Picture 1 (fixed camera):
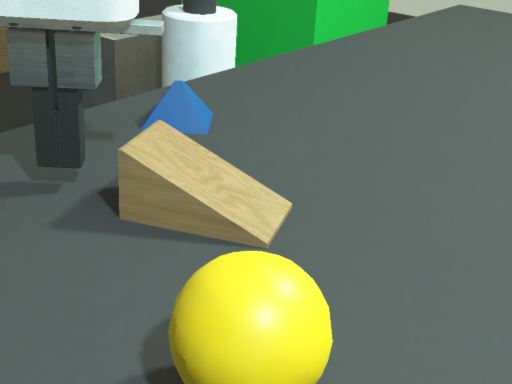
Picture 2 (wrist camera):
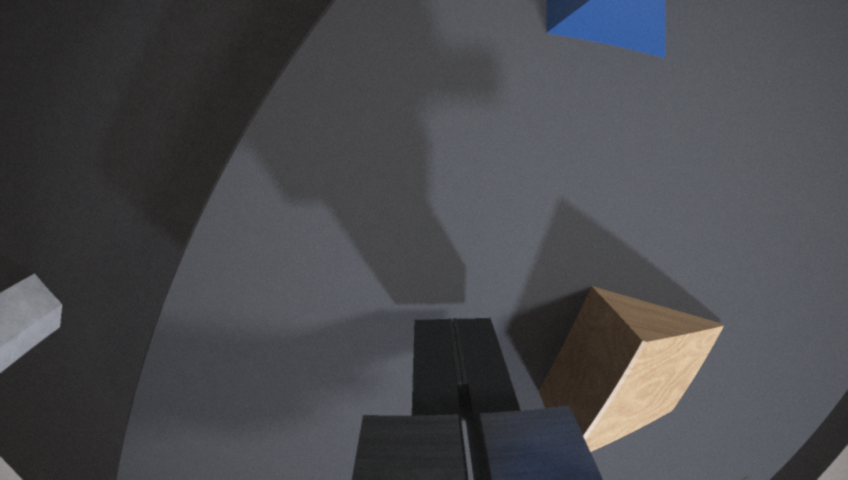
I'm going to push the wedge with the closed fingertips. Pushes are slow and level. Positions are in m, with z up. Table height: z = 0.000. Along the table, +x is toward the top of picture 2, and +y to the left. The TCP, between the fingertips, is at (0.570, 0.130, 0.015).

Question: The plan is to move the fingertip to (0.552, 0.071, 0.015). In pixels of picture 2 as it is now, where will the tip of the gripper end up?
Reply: (594, 365)

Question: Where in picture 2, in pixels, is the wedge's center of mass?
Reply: (633, 371)

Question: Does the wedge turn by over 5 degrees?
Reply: No.
